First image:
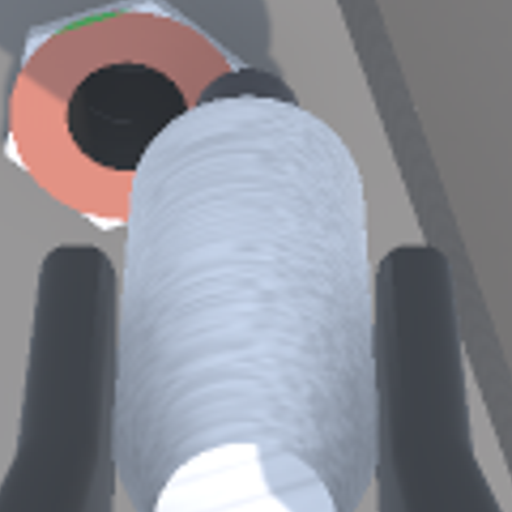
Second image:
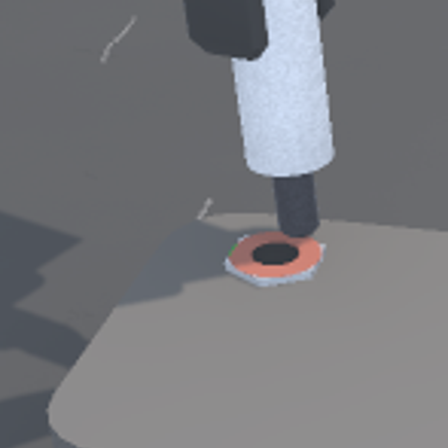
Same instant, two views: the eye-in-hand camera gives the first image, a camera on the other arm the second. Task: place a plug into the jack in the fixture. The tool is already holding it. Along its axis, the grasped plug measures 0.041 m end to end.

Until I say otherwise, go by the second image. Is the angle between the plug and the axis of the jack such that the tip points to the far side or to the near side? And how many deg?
near side, 2°
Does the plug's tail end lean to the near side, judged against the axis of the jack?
no
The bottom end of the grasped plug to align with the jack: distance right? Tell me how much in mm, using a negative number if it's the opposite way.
-3.4
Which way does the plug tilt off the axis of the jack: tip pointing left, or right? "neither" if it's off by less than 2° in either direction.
right
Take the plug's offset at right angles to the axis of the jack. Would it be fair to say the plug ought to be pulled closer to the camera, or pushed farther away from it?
pulled
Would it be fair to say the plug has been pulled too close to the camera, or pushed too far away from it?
pushed
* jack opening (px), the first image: (127, 116)
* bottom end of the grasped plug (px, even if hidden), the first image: (247, 111)
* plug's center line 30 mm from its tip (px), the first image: (246, 396)
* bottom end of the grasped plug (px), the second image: (299, 231)
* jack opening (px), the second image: (275, 254)
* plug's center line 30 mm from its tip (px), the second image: (272, 21)
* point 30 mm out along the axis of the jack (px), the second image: (261, 43)
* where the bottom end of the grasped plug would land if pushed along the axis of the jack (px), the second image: (299, 233)
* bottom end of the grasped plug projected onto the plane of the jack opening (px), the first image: (247, 109)
